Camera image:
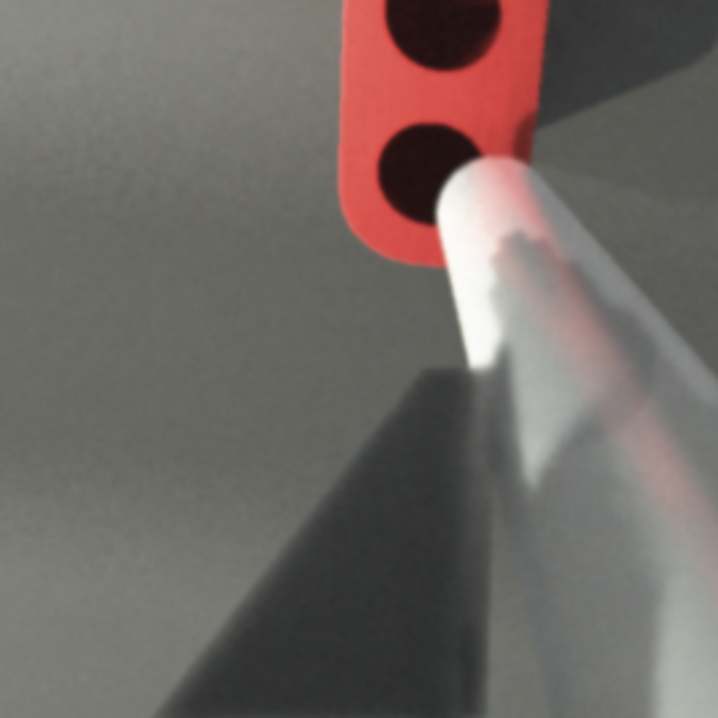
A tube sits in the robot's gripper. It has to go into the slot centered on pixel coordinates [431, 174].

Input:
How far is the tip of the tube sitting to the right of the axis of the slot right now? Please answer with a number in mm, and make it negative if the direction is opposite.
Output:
10
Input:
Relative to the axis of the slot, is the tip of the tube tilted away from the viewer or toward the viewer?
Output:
Away
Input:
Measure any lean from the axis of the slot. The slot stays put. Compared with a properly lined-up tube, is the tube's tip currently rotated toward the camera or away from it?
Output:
The tip is rotated 14° away from the camera.
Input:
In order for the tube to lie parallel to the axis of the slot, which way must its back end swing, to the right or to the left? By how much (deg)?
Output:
7 degrees left
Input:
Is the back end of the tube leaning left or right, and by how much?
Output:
Right, 7°
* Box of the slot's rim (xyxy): [375, 120, 488, 226]
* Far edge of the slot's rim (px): (418, 224)
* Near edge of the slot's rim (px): (445, 123)
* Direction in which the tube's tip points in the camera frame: [-0.12, -0.18, 0.98]
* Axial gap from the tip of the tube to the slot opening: 12 mm
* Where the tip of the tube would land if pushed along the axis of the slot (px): (501, 180)
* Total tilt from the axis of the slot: 15 degrees
